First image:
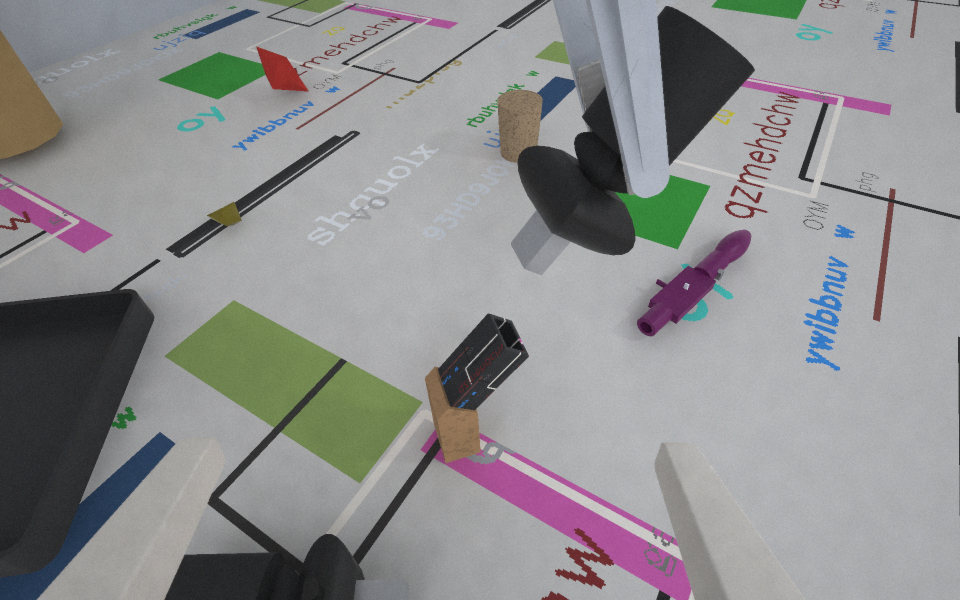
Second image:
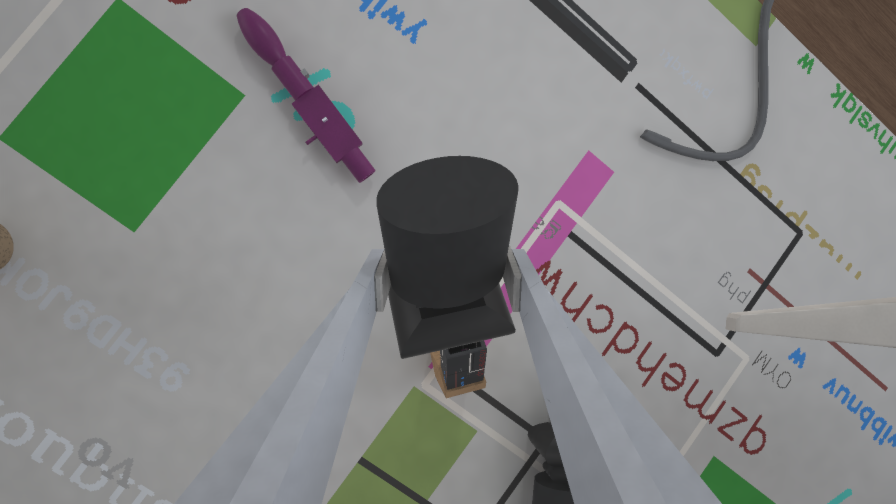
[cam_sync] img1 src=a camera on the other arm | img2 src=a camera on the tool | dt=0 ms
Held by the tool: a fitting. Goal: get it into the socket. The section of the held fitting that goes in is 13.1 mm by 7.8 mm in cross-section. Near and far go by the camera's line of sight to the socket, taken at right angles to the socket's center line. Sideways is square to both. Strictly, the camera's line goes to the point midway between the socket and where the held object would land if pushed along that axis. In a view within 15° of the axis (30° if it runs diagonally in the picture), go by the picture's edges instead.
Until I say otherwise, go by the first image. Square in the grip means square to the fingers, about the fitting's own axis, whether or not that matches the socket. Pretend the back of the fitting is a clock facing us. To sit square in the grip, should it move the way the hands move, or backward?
It should move the way the hands move, 14°.

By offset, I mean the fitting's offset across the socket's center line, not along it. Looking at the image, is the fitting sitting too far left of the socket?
Yes

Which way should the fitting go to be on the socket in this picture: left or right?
right

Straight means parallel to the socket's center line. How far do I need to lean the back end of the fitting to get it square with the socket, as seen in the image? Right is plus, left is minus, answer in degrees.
2°

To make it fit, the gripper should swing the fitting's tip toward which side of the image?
Left

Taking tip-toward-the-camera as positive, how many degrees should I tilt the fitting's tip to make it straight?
2 degrees
